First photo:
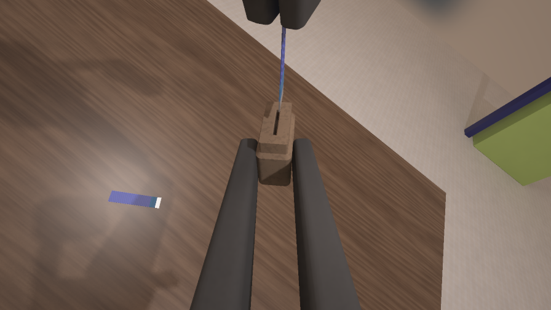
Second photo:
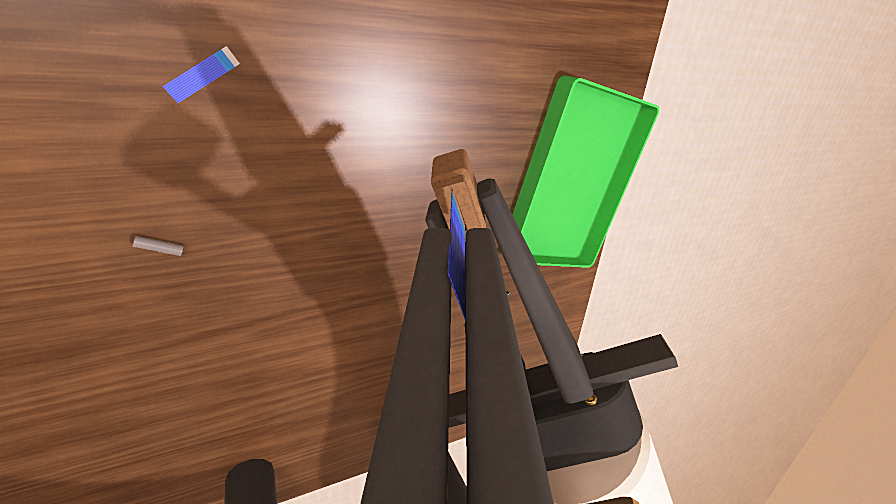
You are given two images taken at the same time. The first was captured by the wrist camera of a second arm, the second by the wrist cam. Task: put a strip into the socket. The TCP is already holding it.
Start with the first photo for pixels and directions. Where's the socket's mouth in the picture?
(276, 121)
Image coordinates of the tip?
(280, 102)
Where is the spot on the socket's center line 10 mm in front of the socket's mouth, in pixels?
(276, 98)
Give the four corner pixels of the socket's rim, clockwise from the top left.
(276, 109), (279, 109), (276, 134), (272, 134)
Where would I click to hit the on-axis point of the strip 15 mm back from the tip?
(282, 60)
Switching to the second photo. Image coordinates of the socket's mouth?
(459, 214)
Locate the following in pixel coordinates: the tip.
(458, 207)
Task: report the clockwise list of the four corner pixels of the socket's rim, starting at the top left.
(451, 197), (455, 196), (467, 230), (463, 231)
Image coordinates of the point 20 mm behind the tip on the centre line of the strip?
(458, 235)
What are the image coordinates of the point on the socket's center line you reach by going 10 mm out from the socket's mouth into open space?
(460, 231)
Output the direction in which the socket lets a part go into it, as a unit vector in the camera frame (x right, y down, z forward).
[0.01, -0.58, 0.82]
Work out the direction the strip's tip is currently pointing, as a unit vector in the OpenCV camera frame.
[0.02, -0.47, 0.88]
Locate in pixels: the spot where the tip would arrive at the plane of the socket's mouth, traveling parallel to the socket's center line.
(458, 200)
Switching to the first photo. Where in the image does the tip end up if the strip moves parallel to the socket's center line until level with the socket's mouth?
(280, 111)
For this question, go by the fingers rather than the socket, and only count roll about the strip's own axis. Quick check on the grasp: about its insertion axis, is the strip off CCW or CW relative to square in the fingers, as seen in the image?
CCW
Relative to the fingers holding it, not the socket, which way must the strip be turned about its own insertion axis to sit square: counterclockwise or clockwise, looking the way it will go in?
Clockwise
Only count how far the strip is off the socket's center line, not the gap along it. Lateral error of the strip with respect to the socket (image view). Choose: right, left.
Right
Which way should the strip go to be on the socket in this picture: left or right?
left
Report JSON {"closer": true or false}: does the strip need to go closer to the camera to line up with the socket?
{"closer": true}
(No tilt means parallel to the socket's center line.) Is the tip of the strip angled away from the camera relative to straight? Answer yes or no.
no
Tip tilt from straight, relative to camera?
7° toward the camera.
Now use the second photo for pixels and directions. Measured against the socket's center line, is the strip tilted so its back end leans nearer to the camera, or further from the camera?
Nearer
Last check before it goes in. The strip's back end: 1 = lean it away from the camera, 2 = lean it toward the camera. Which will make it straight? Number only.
1
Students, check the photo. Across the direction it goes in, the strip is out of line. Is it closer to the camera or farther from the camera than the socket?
Closer
